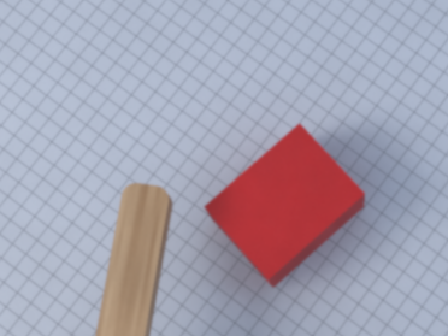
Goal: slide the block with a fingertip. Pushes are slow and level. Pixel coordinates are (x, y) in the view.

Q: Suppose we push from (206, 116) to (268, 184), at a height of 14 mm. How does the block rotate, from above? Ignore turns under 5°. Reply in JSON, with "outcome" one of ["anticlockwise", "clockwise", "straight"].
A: {"outcome": "straight"}
